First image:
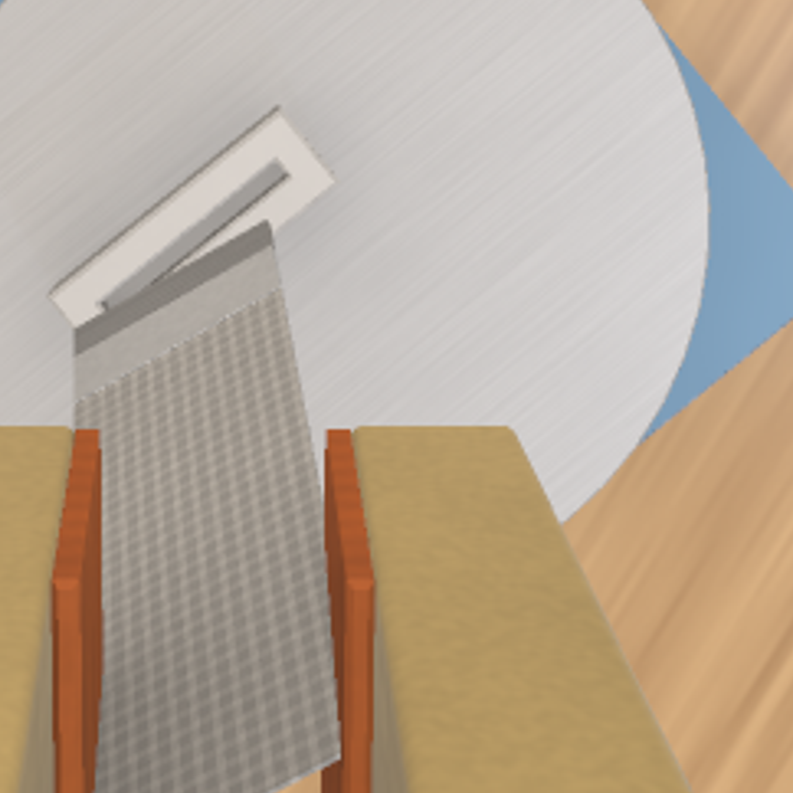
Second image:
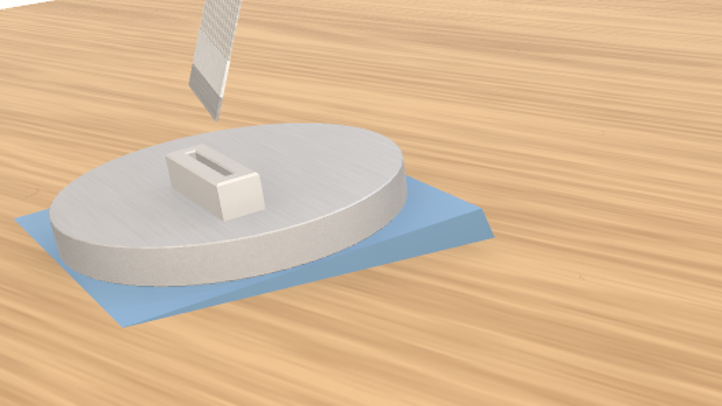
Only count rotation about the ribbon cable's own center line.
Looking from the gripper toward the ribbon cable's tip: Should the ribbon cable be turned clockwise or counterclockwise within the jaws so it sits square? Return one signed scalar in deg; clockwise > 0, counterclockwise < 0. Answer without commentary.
31

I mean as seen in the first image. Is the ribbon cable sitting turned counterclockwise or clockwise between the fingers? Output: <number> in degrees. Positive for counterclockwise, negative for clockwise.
31

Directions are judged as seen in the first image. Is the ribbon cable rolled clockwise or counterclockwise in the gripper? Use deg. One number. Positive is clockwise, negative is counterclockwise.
-31
